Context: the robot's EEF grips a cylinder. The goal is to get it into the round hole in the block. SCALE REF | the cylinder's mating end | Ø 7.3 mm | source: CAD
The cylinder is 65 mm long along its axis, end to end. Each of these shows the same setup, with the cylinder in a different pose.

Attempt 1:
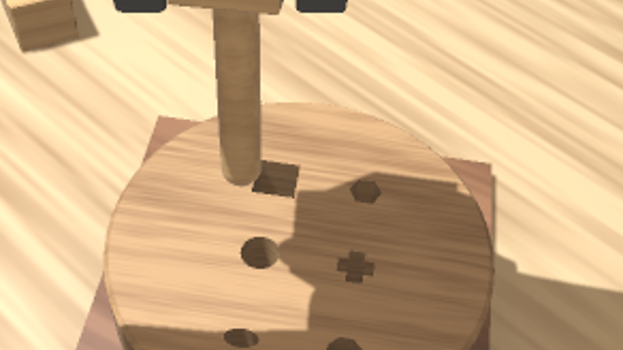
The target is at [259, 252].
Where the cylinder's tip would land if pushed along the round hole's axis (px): [242, 252]
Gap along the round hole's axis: 23.1 mm

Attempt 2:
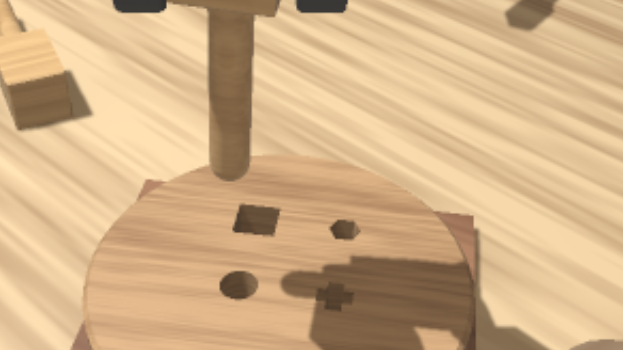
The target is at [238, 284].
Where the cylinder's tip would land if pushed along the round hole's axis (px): [234, 281]
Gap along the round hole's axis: 28.2 mm

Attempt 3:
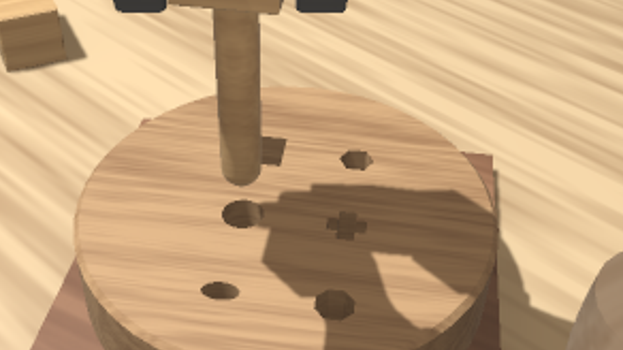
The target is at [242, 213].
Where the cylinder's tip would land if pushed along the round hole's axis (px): [242, 213]
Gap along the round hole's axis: 8.1 mm

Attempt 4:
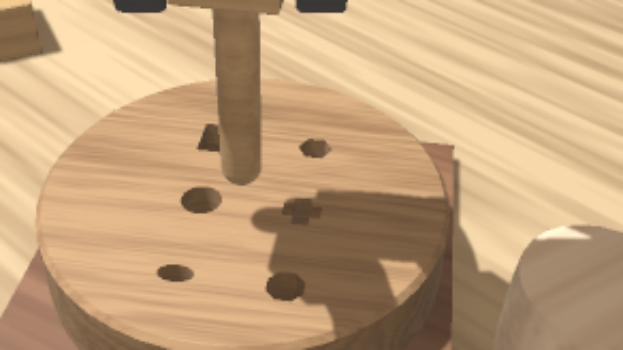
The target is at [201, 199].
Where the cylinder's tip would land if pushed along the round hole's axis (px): [243, 218]
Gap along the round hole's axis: 9.5 mm

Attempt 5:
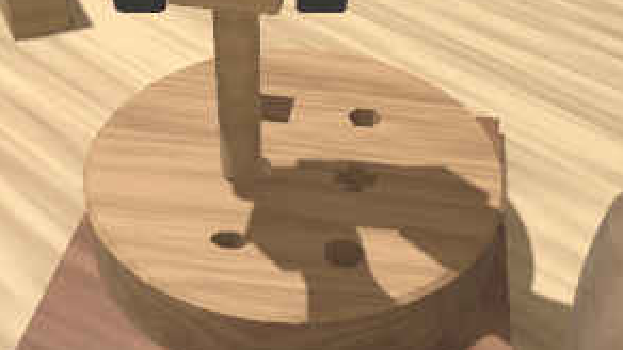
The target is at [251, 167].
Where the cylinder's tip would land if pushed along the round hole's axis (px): [242, 188]
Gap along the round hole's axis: 1.6 mm

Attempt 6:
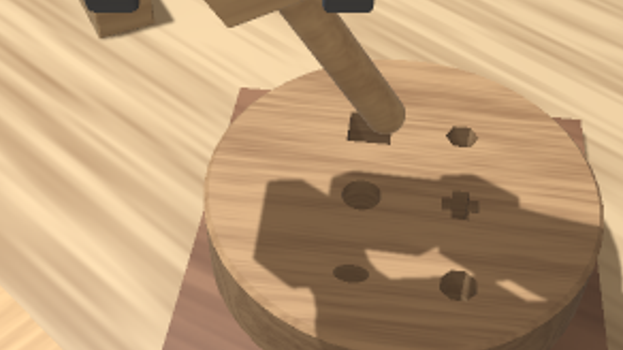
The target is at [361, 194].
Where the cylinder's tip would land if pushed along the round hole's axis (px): [387, 194]
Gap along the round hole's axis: 18.5 mm

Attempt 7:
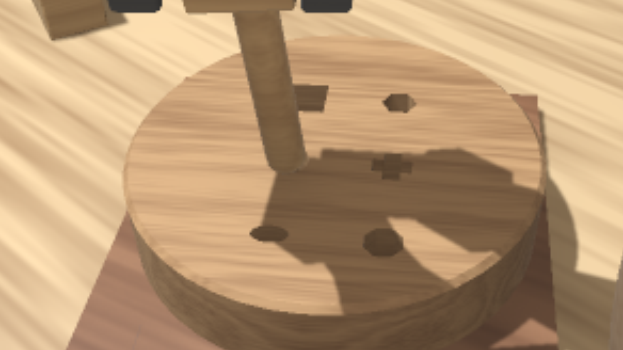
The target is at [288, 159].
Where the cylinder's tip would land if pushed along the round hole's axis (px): [289, 173]
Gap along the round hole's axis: 1.5 mm

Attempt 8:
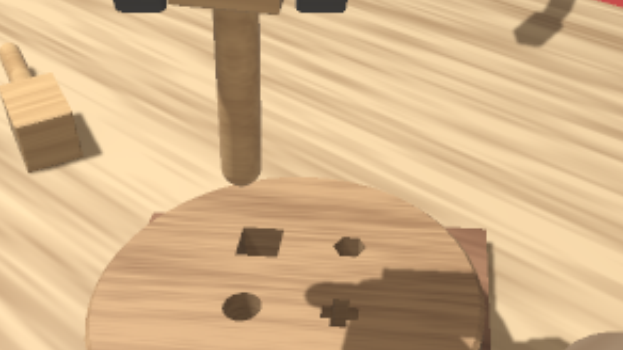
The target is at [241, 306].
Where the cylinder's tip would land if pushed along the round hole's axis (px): [255, 295]
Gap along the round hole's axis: 29.2 mm
